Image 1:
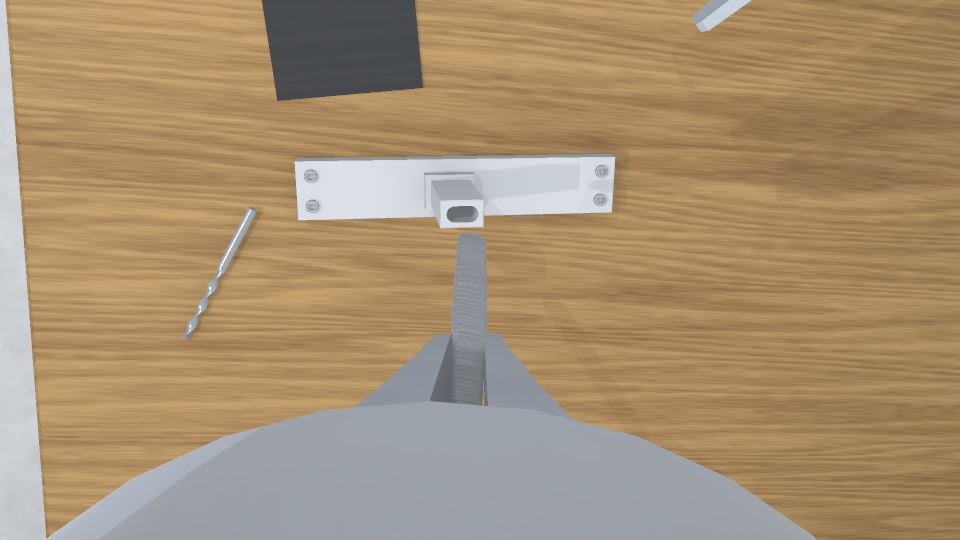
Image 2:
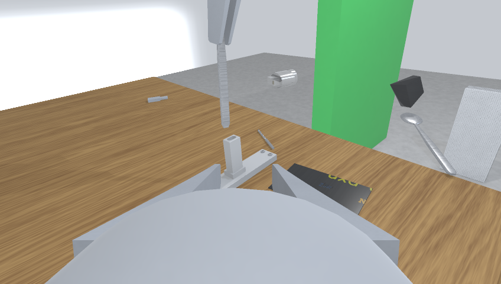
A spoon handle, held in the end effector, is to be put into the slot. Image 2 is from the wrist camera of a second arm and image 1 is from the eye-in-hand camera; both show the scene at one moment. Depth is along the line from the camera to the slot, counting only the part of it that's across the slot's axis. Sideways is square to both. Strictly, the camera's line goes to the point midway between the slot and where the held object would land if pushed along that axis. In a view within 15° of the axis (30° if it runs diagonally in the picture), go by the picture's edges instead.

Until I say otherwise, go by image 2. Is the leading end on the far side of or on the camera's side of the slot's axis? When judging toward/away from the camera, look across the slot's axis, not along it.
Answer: far side

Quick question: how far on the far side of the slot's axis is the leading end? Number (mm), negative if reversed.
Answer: 2.7

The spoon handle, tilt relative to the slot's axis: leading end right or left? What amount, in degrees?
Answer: left, 3°

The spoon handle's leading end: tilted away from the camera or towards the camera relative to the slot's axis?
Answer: towards

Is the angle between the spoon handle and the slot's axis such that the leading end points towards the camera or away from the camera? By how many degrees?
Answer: towards, 10°

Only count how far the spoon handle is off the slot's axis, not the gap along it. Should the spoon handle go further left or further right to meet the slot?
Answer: right

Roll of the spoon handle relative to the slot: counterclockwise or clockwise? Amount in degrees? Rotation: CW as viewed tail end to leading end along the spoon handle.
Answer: clockwise, 12°

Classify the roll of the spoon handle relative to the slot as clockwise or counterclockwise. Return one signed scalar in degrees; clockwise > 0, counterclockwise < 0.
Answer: 12

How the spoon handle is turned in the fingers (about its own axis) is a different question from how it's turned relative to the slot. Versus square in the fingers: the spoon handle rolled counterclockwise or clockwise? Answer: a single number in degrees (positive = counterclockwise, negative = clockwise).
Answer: -12
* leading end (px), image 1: (471,236)
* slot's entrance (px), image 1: (462,214)
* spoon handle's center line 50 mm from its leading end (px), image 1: (469,303)
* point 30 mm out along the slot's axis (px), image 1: (475,237)
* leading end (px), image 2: (225,127)
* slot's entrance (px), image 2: (231,138)
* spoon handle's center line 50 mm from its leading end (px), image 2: (222,75)
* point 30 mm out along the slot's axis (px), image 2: (228,109)
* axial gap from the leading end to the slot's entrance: 11.0 mm
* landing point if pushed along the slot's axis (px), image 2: (227,137)
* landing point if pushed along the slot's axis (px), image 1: (467,228)
